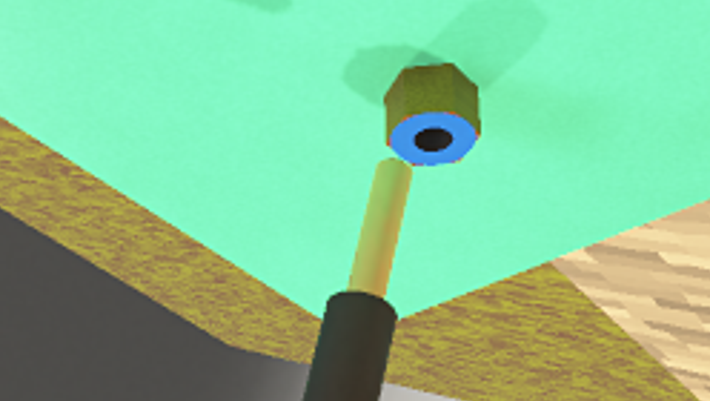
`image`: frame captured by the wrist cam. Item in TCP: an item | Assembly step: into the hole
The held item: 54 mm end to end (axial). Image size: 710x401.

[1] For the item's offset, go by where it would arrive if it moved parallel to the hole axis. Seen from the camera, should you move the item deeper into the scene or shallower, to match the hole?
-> Deeper
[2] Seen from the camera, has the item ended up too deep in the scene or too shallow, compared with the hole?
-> Too shallow
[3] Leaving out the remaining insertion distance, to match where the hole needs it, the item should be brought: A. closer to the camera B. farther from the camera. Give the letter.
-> B
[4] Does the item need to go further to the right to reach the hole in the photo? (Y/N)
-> Y
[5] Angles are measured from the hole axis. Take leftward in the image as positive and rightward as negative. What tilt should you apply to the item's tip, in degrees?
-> 12°
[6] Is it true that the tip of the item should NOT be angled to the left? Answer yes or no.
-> no
